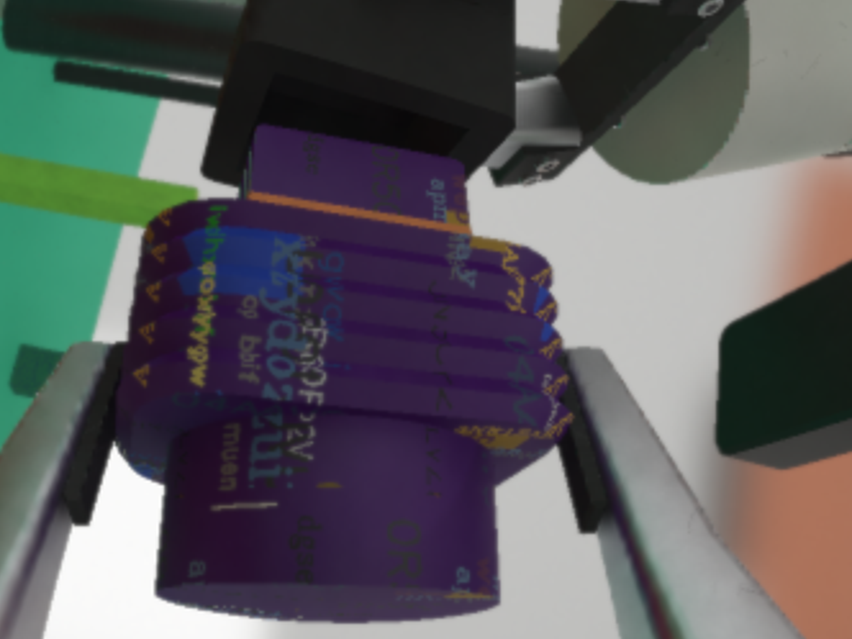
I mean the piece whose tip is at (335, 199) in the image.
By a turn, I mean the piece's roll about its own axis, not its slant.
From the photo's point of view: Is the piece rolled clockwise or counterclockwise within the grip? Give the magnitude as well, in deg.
Clockwise, 15°
